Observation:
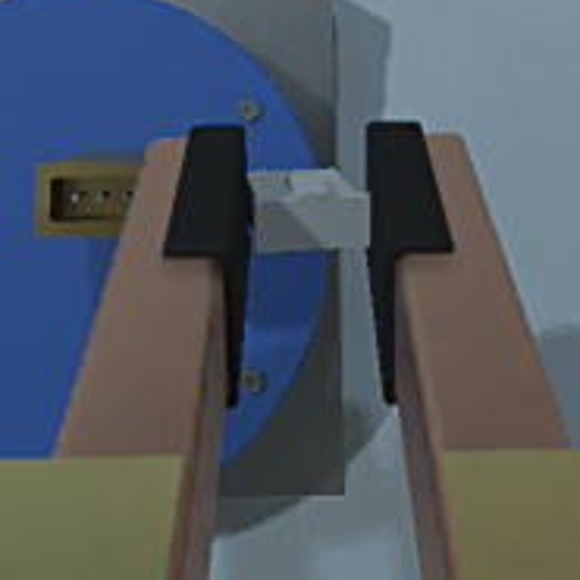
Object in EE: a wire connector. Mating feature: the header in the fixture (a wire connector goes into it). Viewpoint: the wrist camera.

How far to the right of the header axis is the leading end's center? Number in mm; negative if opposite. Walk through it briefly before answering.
Leading end at (290, 190), header at (97, 198)
Gap along the axis ≈ 1.8 mm
Pushed straight in, it lands at (290, 189)
Its miss has a component of 192.2 px right
Scale that way ≈ 5.94 px/mm
Offset = 192.2 / 5.94 = 32.4 mm
Answer: 32.4

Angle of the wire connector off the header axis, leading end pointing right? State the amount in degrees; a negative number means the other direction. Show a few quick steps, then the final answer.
Leading end at (290, 190)
20 mm back along its center line: (311, 220)
If it were straight, that would be at (288, 203)
The difference has a component of 23.1 px right
At about 6.82 px/mm, that's 23.1 / 6.82 = 3.4 mm
Its back end leans asin(3.4 / 20) = 10° that way, so its leading end points left
Answer: -10

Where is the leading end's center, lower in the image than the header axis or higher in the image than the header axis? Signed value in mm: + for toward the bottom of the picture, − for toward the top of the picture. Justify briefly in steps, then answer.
Leading end at (290, 190), header at (97, 198)
Gap along the axis ≈ 1.8 mm
Pushed straight in, it lands at (290, 189)
Its miss has a component of 9.7 px toward the top of the picture
Scale that way ≈ 6.15 px/mm
Offset = 9.7 / 6.15 = 1.6 mm
Answer: -1.6

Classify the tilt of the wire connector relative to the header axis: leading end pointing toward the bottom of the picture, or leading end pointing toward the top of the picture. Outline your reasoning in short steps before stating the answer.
Leading end at (290, 190)
20 mm back along its center line: (311, 220)
If it were straight, that would be at (288, 203)
The difference has a component of 17.7 px toward the bottom of the picture
At about 7.07 px/mm, that's 17.7 / 7.07 = 2.5 mm
Its back end leans asin(2.5 / 20) = 7° that way, so its leading end points toward the top of the picture
Answer: up
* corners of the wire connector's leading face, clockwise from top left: (243, 171), (335, 167), (336, 208), (243, 212)
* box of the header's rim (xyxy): [49, 175, 146, 222]
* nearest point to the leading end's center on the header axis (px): (95, 199)
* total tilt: 12°
